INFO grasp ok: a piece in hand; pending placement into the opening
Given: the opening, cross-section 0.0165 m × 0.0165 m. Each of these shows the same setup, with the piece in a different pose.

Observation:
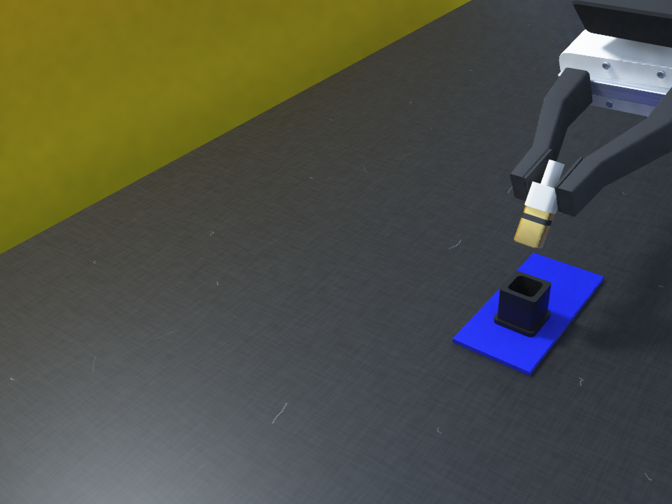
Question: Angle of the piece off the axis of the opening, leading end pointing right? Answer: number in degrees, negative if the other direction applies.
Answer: -13

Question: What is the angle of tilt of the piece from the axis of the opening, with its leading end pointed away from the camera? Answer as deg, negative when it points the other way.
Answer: -28

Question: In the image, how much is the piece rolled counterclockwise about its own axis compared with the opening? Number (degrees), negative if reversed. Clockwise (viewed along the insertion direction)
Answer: 6
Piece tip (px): [527, 244]
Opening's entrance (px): [525, 286]

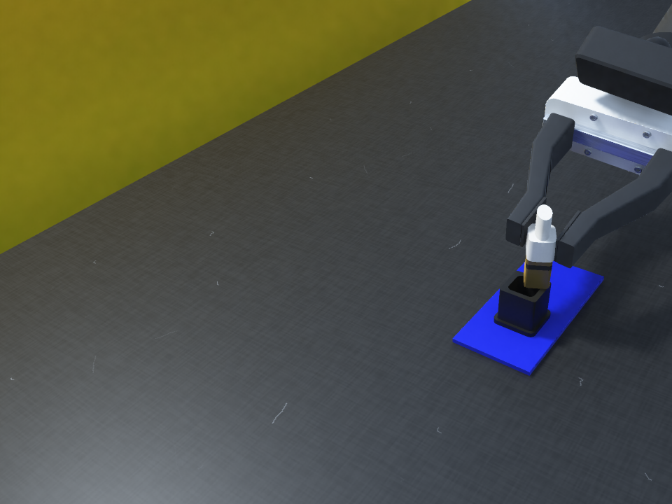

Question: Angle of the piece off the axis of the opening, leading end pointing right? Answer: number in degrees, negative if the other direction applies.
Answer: 0

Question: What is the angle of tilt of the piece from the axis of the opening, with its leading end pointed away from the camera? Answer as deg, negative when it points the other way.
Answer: 0

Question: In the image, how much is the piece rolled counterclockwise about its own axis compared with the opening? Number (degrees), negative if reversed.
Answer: 28
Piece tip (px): [536, 281]
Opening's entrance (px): [525, 286]

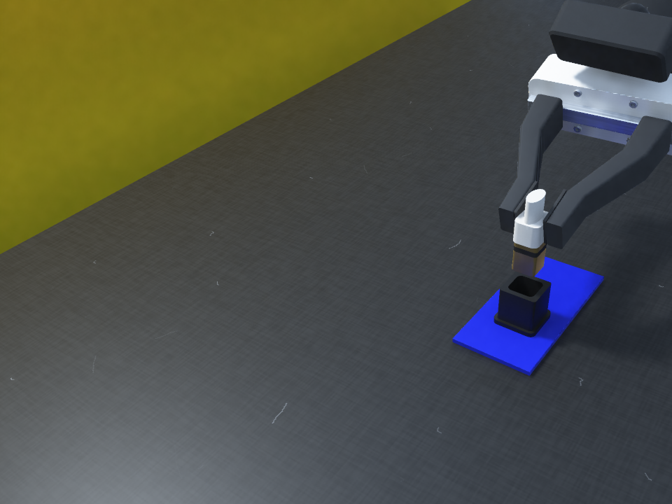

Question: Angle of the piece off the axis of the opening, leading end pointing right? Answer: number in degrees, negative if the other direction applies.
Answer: 0

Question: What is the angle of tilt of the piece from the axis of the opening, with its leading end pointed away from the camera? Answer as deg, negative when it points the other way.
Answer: 0

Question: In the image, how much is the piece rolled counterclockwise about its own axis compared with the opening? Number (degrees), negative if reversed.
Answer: 0
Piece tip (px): [527, 267]
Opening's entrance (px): [525, 286]

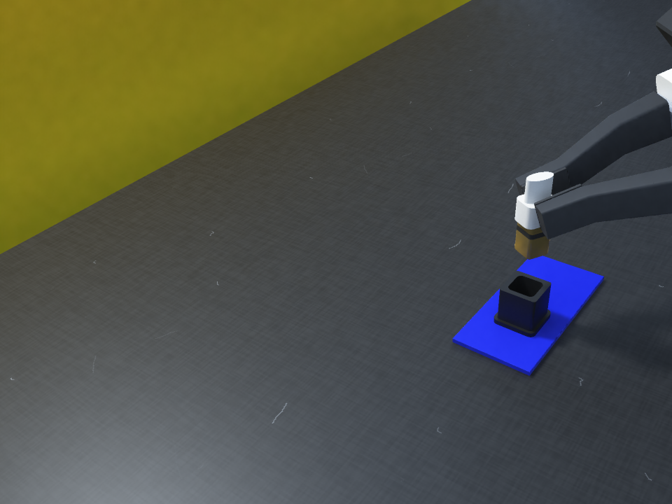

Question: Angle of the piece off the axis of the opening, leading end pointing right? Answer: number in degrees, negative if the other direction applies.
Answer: 0

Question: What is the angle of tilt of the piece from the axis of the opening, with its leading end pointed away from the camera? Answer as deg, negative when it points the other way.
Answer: -1

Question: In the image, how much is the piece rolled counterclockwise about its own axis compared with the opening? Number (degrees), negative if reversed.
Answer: -29
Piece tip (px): [531, 251]
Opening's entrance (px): [525, 286]

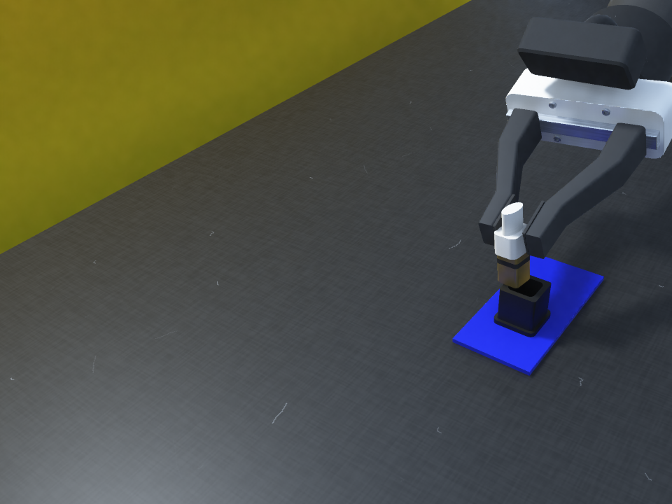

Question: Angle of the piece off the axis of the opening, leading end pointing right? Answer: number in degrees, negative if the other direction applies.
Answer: 6

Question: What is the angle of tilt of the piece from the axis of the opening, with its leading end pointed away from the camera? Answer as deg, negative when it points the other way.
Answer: -3

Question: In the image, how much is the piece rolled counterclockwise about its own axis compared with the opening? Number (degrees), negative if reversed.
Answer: -9
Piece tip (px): [513, 280]
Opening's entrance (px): [525, 286]

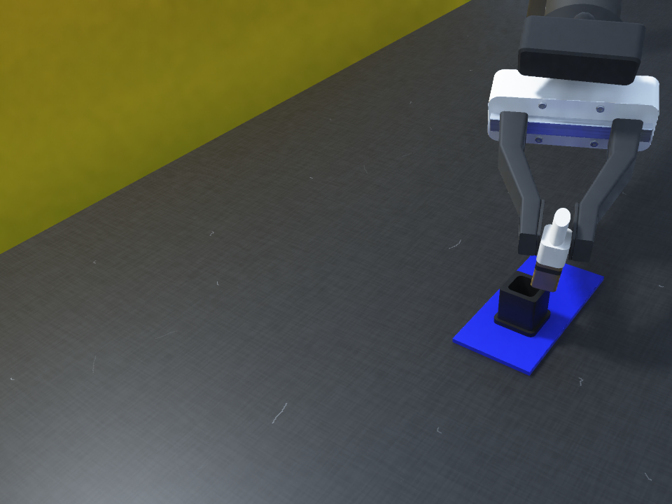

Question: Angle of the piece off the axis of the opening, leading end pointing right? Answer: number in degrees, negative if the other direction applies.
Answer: -5

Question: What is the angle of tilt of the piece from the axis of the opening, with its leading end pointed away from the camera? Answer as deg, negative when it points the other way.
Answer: 6

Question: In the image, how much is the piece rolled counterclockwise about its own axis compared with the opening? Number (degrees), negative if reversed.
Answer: 17
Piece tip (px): [544, 281]
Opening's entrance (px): [525, 286]
